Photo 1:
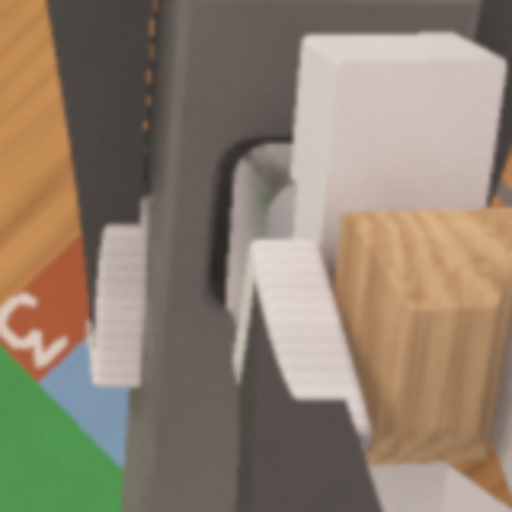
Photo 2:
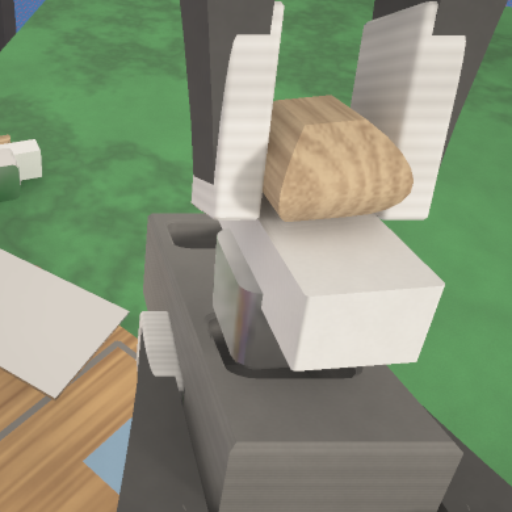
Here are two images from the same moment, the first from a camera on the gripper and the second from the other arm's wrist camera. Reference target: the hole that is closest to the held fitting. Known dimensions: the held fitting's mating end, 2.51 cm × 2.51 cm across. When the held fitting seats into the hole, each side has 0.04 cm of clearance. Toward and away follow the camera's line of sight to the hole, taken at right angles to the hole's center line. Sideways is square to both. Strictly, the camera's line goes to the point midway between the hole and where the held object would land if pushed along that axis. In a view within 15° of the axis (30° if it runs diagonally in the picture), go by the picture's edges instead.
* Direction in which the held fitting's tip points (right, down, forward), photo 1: [-0.10, -0.39, 0.91]
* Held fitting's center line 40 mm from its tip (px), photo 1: (432, 358)
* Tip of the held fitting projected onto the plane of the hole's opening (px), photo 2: (278, 346)
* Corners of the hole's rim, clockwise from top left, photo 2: (204, 313), (315, 313), (365, 375), (231, 375)
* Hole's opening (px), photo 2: (277, 341)
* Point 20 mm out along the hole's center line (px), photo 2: (296, 252)
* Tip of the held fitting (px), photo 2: (282, 328)
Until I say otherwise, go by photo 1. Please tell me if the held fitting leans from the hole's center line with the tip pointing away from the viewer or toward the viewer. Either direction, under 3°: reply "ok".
Away
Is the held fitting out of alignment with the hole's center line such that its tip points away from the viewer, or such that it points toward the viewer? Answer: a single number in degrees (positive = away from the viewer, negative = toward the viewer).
+4.1
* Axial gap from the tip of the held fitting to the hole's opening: 4.3 mm
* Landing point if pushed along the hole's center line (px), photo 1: (315, 217)
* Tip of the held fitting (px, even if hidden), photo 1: (321, 232)
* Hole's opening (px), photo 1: (309, 232)
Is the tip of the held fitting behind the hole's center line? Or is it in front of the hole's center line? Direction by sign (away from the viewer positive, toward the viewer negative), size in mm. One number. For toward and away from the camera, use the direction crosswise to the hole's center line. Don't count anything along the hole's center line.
-1.7
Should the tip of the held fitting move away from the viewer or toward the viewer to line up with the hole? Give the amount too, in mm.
Away, 1.7 mm
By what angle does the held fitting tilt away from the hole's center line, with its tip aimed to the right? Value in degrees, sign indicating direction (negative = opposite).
-7.8
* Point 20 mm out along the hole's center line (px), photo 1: (339, 305)
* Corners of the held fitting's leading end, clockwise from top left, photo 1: (239, 147), (418, 143), (398, 311), (227, 317)
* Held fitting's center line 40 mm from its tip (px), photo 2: (315, 129)
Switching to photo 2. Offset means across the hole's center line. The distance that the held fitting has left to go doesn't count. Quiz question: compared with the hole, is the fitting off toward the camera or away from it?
Toward it
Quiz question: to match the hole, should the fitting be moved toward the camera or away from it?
Away from it
